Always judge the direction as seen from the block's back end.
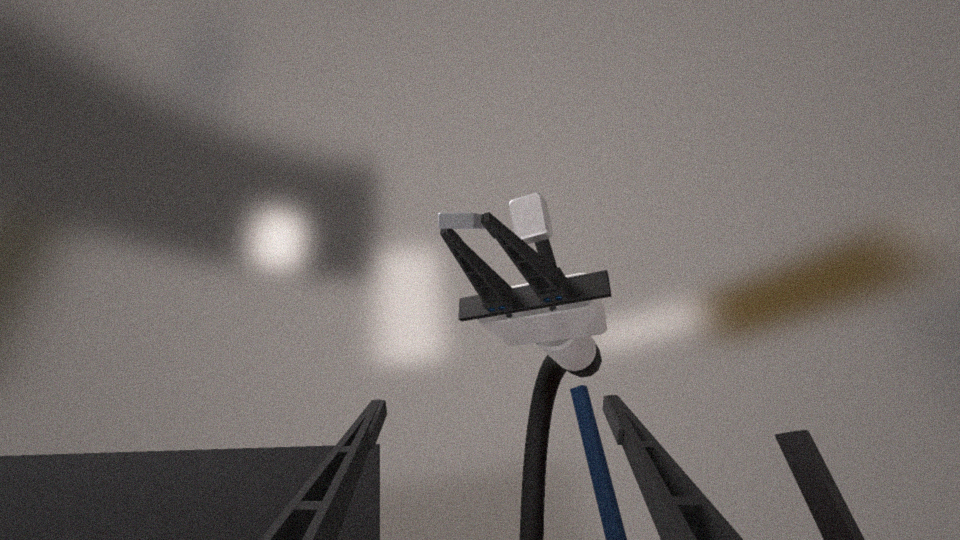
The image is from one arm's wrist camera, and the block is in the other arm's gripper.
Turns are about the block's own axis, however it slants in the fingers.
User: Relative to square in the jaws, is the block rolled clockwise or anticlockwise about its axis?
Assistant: Anticlockwise
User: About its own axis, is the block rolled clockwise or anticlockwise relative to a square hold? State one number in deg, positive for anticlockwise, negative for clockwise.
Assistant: 14.5
